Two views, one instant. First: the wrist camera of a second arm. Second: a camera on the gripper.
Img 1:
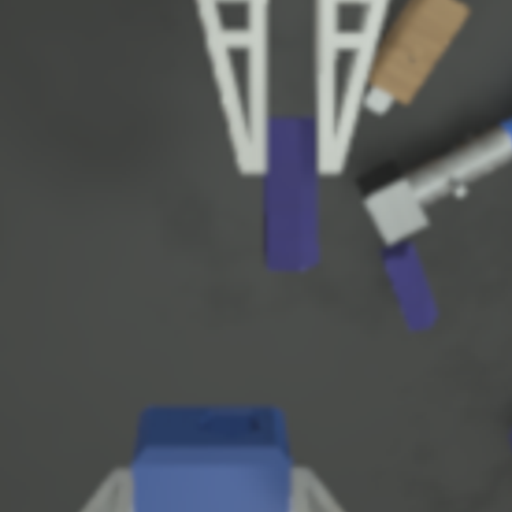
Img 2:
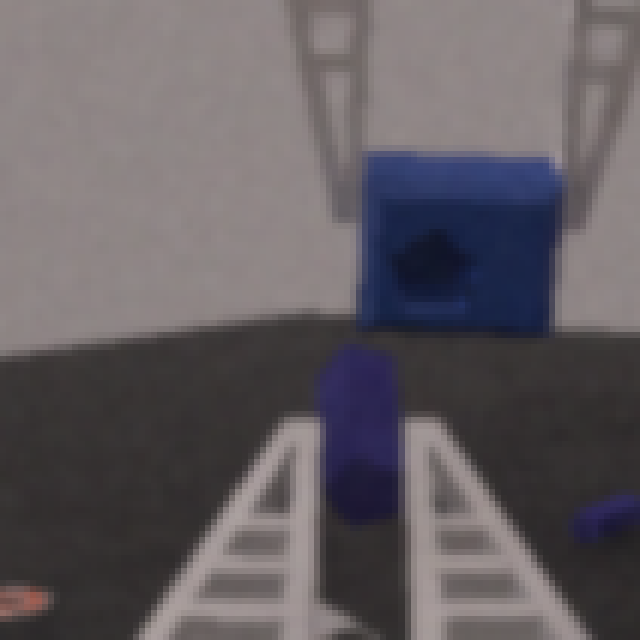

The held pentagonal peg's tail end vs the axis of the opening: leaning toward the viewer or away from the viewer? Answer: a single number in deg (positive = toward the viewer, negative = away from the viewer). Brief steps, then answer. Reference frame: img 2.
If it were straight, the held pentagonal peg would be seen about 22° from end-on
It's seen about 29° from end-on
Its tail end leans 29 - 22 = 7° away from the viewer, so its leading end points toward the viewer
Answer: -7
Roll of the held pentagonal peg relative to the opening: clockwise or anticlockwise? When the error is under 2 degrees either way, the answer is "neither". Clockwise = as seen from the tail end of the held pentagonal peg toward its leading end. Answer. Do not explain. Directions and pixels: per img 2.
Anticlockwise
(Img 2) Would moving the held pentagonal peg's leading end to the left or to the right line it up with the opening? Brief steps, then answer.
Leading end at (359, 376), opening at (434, 272)
Gap along the axis ≈ 28.5 mm
Pushed straight in, it lands at (358, 298)
Its miss has a component of 78.4 px to the left
Scale that way ≈ 7.27 px/mm
Offset = 78.4 / 7.27 = 10.8 mm
Answer: Right
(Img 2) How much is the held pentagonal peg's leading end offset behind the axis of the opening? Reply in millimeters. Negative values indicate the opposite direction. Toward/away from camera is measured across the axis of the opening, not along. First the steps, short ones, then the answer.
Img 2: leading end at (359, 376), opening at (434, 272)
Img 1: leading end at (289, 266), opening at (231, 422)
Let g be the gap along the axis, d the offset away from img 2's camera, and s the offset to the right in img 2
s ≈ -10.8 mm
In img 2 it looks 11.3 mm out along the axis: 0.32 g + 0.94 d + 0.07 s = 11.3
In img 1 it looks 27.7 mm out along the axis: 0.91 g + 0.41 d - 0.06 s = 27.7
Solving: g = 28.3 mm, d = 3.2 mm
Answer: +3.2
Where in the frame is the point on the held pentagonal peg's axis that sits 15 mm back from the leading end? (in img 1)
(287, 182)
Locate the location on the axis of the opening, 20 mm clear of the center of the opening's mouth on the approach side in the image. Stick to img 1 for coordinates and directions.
(231, 319)
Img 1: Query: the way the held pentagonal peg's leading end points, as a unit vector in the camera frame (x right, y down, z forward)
[0.03, 0.99, 0.17]
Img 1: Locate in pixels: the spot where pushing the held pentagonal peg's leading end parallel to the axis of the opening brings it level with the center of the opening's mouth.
(286, 412)
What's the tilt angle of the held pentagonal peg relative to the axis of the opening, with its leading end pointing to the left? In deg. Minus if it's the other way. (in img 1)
-2
